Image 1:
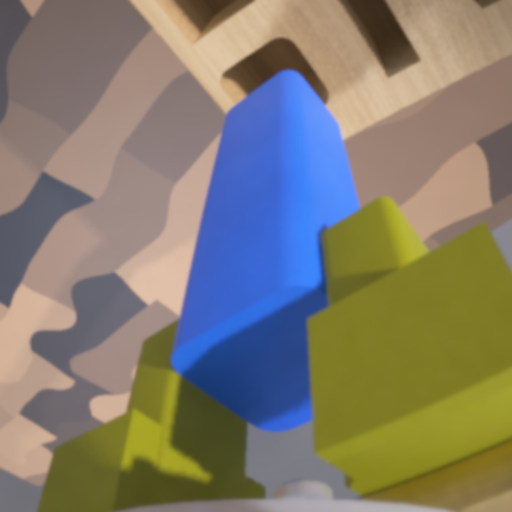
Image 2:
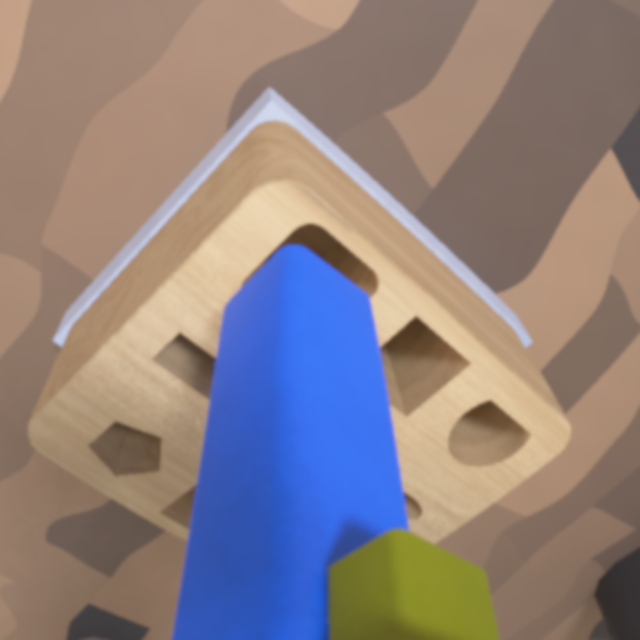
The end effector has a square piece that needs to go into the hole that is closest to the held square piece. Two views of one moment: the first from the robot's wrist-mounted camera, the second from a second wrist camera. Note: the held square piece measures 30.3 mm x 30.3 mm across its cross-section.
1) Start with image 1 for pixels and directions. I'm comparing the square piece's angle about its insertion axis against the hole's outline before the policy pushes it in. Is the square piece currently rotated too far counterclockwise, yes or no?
Yes.
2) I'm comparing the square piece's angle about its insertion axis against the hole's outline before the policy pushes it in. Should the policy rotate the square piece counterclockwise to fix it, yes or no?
No.
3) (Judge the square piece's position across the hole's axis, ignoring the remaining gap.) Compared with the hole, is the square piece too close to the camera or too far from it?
Too far
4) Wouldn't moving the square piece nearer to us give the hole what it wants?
Yes
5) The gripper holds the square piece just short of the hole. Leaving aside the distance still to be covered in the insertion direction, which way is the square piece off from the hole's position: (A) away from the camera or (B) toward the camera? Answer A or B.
A
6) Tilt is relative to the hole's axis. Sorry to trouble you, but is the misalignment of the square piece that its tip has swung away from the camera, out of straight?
Yes
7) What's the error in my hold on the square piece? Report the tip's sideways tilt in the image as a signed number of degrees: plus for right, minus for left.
-3°
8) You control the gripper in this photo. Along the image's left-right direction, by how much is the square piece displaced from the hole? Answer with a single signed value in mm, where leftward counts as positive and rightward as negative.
-4.8 mm
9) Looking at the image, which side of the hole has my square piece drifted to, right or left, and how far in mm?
Right, 4.8 mm
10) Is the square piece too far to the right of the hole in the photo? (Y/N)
Y
